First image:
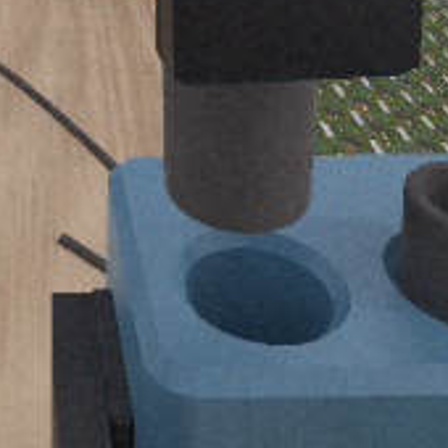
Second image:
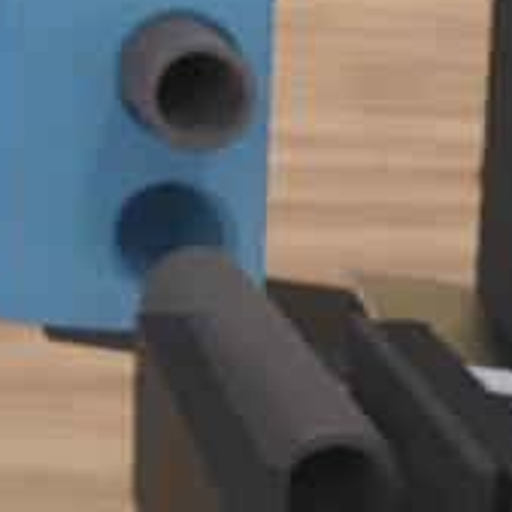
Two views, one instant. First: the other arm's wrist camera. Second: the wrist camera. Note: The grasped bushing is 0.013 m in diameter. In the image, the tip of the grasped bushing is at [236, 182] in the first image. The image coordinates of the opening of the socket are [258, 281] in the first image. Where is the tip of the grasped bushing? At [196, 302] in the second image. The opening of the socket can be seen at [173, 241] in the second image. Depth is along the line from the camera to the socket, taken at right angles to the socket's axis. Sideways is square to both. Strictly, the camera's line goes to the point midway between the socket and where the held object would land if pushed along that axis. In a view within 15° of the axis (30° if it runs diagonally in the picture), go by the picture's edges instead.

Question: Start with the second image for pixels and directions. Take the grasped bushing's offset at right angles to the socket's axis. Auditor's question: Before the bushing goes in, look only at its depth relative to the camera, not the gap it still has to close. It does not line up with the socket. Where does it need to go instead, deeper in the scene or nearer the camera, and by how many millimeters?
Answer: Nearer the camera, 2 mm

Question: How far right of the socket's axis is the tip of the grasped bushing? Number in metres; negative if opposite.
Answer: -0.001

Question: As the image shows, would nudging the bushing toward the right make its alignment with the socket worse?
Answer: No

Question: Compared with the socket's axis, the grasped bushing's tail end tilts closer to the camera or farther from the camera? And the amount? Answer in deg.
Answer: Farther, 6°

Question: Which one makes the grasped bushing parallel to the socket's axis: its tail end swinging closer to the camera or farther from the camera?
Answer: Closer

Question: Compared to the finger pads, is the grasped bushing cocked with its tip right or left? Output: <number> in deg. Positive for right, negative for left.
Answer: -5
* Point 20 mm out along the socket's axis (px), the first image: [267, 74]
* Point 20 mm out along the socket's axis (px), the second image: [228, 331]
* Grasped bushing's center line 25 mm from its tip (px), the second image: [312, 469]
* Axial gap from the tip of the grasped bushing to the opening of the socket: 0.010 m
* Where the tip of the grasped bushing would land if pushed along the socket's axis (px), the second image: [172, 261]
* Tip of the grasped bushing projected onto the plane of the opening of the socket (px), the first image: [233, 281]
